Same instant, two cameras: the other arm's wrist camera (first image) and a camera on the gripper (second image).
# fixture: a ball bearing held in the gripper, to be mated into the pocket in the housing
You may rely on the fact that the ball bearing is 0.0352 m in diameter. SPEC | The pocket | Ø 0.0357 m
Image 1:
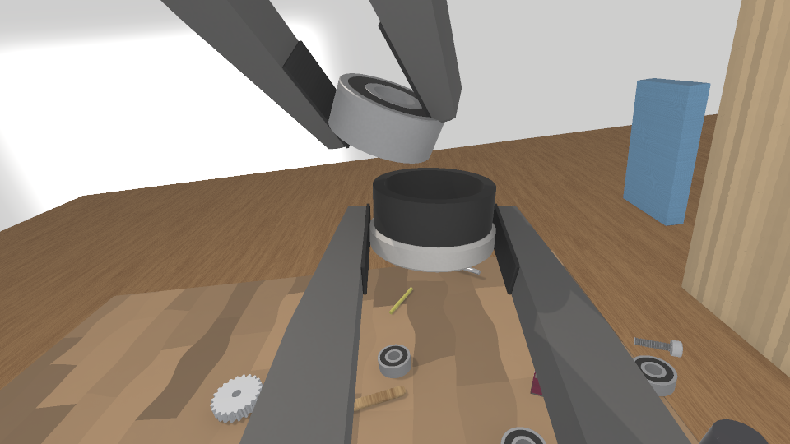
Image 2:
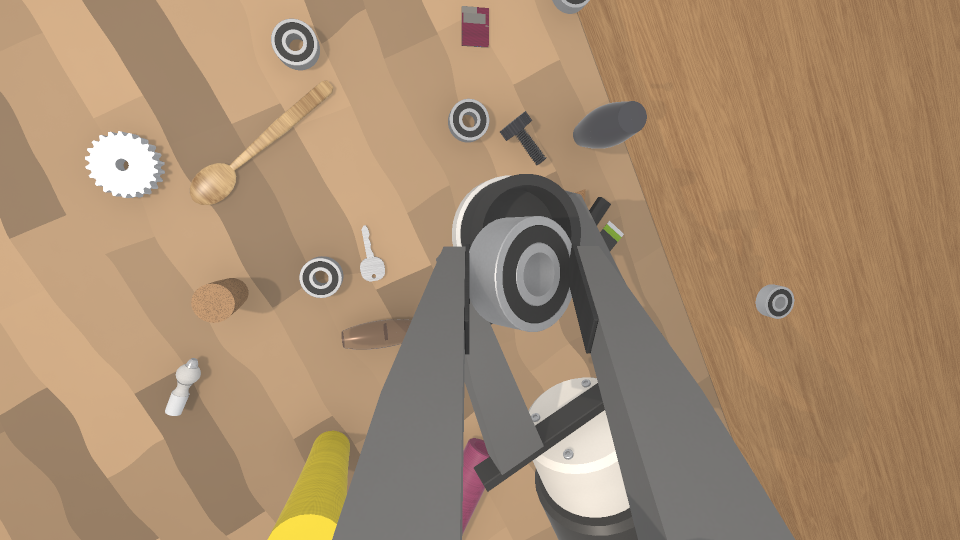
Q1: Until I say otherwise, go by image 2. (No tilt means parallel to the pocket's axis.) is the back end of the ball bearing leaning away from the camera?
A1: yes
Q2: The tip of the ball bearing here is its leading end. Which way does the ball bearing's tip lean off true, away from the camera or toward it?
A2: Toward
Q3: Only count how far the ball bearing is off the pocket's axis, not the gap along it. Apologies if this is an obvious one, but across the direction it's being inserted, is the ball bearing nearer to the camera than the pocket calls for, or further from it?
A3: nearer
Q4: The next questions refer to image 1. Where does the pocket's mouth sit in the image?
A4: [433, 183]
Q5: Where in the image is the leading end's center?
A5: [380, 136]
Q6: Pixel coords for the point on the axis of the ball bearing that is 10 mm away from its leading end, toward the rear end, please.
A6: [390, 107]
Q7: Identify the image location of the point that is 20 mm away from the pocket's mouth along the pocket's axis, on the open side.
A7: [436, 126]
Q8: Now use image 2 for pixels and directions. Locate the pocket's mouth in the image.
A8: [528, 233]
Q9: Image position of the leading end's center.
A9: [508, 271]
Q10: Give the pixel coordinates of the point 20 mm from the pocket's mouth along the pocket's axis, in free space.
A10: [552, 233]
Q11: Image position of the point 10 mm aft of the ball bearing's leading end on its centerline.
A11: [530, 273]
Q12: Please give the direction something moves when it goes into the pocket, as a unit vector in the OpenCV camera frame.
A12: [-0.29, -0.07, 0.95]
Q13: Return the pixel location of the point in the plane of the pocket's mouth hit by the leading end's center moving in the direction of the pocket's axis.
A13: [491, 268]
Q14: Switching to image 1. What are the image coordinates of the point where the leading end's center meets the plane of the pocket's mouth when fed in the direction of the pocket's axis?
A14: [381, 186]
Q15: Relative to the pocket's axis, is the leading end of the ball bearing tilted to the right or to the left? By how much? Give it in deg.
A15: 19.2° left
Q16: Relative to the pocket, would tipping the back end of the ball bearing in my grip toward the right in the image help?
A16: No
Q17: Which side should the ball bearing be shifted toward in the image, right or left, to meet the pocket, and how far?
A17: Right, 18 mm
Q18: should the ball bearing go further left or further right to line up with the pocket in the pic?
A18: further right
